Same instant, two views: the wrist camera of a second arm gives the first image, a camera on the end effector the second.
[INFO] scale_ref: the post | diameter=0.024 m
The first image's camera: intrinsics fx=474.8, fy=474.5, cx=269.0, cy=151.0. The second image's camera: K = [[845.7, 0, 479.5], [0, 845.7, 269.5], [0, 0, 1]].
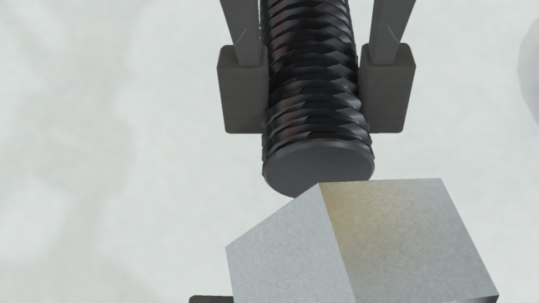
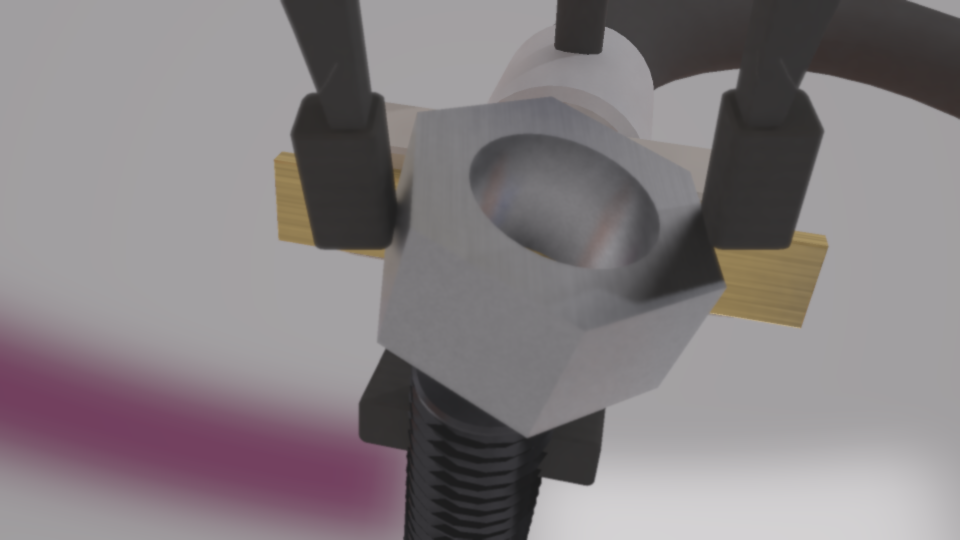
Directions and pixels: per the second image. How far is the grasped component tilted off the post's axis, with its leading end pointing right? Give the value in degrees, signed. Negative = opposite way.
-11
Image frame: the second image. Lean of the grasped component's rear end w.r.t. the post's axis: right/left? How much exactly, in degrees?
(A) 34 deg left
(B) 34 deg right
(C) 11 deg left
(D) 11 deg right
D
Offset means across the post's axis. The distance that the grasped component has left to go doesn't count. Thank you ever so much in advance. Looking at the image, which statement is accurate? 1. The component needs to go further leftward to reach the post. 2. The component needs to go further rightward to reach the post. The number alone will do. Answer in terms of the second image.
1
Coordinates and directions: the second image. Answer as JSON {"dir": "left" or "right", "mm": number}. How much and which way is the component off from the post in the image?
{"dir": "right", "mm": 2.8}
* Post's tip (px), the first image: (318, 175)
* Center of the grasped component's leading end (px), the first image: (339, 236)
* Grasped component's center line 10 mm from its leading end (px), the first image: (355, 287)
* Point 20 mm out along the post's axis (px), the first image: (327, 269)
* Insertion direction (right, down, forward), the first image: [-0.02, -0.83, 0.55]
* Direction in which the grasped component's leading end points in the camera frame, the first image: [-0.20, -0.79, 0.58]
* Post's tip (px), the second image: (488, 367)
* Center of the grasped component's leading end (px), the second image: (517, 305)
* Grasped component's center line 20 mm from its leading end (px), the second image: (564, 198)
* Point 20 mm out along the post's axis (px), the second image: (501, 273)
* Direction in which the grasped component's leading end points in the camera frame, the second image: [-0.27, 0.69, 0.67]
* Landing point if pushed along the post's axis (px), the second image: (507, 368)
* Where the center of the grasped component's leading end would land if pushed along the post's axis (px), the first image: (332, 173)
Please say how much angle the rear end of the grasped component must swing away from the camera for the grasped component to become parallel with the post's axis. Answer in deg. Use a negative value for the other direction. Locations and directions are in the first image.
1
